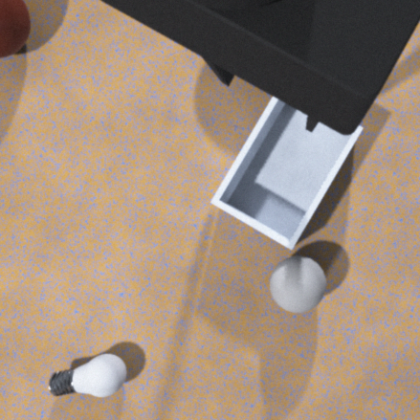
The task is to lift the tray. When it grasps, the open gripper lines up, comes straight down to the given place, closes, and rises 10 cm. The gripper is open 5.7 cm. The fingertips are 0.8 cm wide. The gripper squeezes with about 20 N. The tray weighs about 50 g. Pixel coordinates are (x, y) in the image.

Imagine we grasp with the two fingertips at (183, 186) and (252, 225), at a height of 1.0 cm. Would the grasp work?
No
